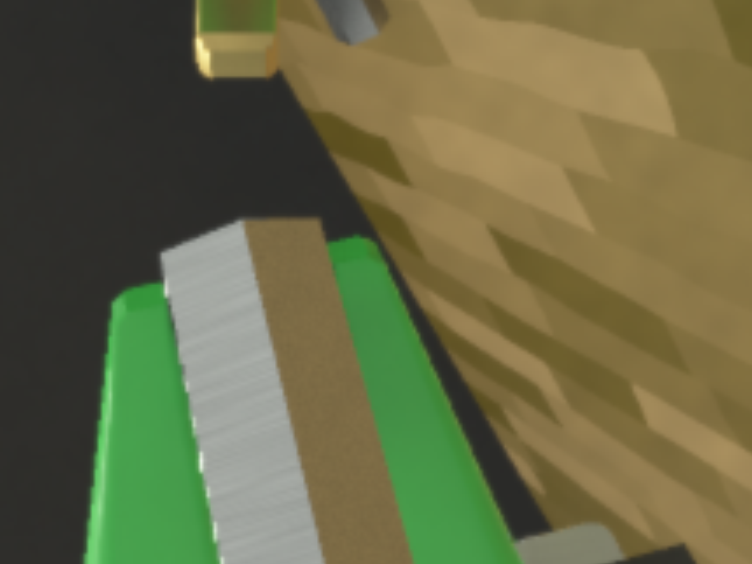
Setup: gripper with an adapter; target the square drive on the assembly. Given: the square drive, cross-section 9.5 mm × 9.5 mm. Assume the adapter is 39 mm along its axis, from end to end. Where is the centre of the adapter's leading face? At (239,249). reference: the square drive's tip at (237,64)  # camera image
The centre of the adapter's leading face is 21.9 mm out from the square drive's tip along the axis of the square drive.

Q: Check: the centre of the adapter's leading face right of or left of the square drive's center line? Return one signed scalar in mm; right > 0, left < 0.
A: 0

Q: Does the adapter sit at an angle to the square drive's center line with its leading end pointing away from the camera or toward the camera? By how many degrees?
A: 0.0°

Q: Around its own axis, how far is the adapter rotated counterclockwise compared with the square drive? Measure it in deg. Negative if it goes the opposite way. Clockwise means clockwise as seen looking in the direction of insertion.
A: +27.6

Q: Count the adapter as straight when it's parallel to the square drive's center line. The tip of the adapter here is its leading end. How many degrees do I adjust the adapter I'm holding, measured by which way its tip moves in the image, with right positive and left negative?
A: 13.4°

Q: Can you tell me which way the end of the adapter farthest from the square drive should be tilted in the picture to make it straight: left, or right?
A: Left

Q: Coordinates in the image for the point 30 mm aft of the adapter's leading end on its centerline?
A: (308,542)

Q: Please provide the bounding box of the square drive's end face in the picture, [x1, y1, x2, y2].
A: [202, 48, 271, 80]

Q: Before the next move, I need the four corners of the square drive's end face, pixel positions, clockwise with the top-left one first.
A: (202,48), (271,48), (271,80), (205,80)

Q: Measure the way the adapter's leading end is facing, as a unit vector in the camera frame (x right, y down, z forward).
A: [-0.23, -0.86, 0.45]

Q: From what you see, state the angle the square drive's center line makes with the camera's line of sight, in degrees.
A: 61.6°

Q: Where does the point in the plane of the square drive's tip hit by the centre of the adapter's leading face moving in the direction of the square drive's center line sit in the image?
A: (241,71)
